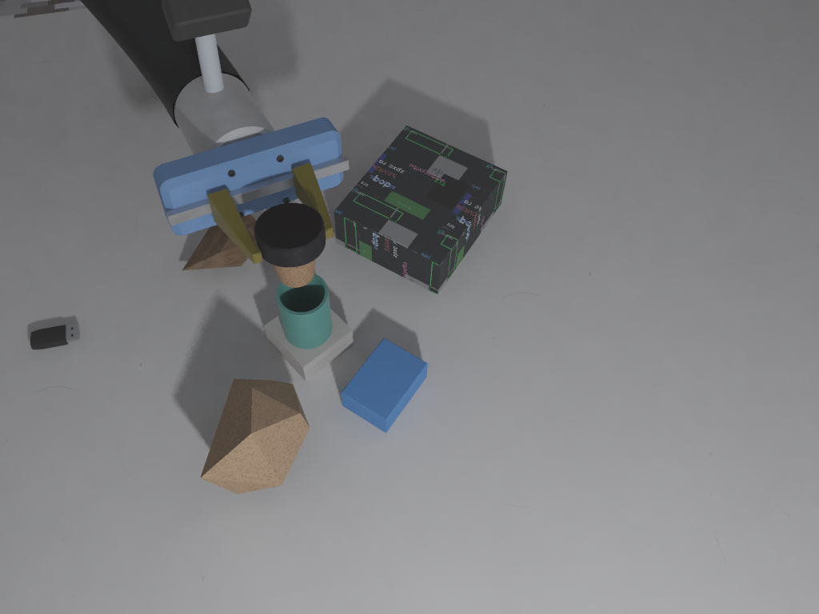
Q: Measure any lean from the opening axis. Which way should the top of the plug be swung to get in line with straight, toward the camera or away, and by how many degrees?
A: Toward the camera, 8°

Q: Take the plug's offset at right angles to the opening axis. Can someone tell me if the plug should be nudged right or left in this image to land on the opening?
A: It should be nudged right.

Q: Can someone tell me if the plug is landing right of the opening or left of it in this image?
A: It's landing left of it.

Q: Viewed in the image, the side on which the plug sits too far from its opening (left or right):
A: Left

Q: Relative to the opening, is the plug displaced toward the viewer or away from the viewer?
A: Away from the viewer

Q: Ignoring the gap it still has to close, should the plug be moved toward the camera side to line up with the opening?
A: Yes

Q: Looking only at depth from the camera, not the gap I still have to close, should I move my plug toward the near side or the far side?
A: Toward the near side.
